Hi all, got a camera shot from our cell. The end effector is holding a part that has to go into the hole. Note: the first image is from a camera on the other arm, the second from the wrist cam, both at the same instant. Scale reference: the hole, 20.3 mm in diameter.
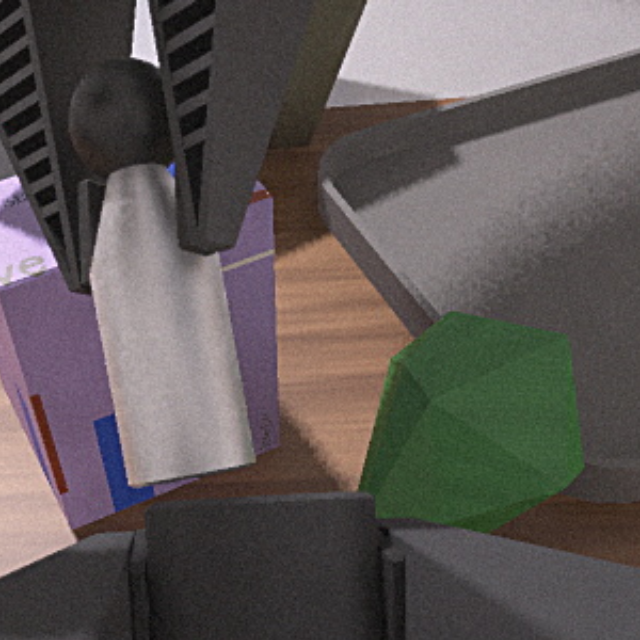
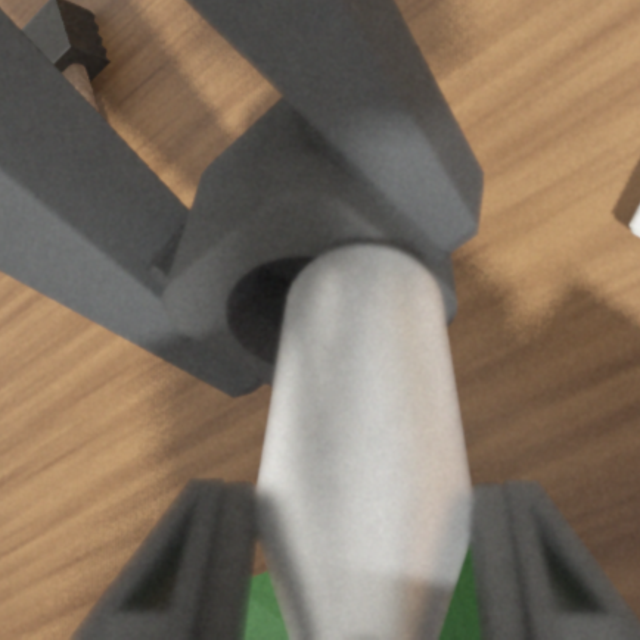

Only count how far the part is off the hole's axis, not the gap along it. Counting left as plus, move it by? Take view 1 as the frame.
-9.0 mm

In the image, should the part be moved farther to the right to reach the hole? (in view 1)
Yes

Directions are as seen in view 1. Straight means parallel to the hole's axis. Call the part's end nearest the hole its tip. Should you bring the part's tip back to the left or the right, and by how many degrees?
The left, 7°

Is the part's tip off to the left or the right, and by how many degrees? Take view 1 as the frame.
The right, 7°

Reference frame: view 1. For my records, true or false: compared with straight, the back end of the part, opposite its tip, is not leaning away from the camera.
True

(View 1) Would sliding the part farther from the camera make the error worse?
Yes

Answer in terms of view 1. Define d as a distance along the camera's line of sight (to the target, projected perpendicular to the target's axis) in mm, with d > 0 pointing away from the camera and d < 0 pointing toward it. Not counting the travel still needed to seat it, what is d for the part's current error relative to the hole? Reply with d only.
0.8

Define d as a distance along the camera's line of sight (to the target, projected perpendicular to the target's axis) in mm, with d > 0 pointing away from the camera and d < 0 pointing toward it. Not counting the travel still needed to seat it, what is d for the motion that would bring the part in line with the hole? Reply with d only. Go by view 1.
-0.8
